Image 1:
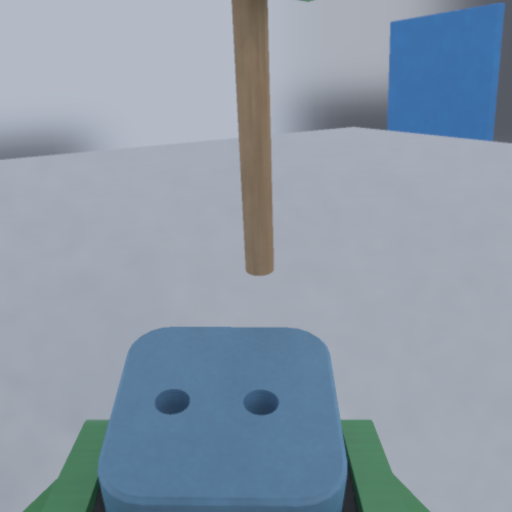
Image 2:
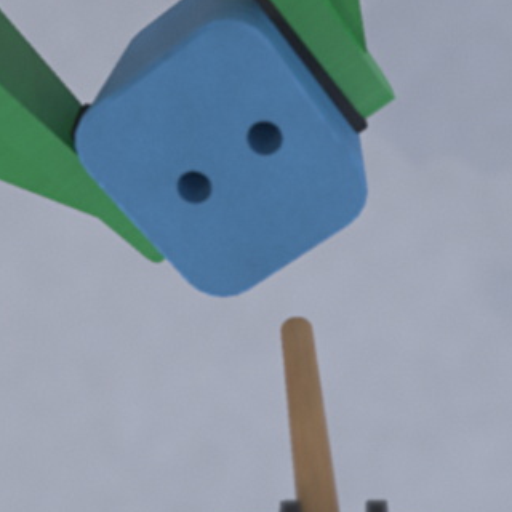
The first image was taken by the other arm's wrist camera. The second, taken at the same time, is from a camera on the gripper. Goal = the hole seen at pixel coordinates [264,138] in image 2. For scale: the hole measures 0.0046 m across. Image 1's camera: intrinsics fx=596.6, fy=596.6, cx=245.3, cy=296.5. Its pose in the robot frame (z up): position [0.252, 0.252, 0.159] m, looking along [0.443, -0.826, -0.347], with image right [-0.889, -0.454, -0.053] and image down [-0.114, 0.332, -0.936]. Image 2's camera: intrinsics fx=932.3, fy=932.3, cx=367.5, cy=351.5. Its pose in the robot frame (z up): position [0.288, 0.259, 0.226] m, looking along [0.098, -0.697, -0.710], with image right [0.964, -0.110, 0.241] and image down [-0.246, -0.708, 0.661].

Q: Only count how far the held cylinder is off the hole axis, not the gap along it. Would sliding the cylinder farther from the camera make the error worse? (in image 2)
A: Yes
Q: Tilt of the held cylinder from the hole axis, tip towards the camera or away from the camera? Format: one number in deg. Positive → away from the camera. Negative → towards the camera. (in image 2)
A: -1
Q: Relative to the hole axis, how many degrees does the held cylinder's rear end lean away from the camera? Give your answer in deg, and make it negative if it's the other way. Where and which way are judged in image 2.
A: +1
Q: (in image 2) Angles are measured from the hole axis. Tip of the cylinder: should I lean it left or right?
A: Right.
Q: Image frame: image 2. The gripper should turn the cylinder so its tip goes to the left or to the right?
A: So the tip goes to the right.
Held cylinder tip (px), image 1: [259, 269]
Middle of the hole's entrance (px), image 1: [172, 401]
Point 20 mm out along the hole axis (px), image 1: [159, 271]
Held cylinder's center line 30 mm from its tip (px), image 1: [252, 64]
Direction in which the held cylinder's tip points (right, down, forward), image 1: [0.05, 0.85, 0.52]
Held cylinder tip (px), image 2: [296, 330]
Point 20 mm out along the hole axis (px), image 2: [258, 200]
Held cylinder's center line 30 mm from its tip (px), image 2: [313, 475]
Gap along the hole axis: 6 mm
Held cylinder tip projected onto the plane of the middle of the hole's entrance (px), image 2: [296, 307]
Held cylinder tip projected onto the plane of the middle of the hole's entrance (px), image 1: [259, 301]
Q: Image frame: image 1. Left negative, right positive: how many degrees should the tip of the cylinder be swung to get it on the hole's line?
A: -2°
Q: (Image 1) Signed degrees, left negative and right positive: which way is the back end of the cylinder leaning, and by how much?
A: -2°
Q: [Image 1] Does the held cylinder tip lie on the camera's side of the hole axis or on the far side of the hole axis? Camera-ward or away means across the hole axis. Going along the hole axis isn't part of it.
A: Far side
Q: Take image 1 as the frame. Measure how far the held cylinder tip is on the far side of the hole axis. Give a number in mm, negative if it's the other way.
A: +22
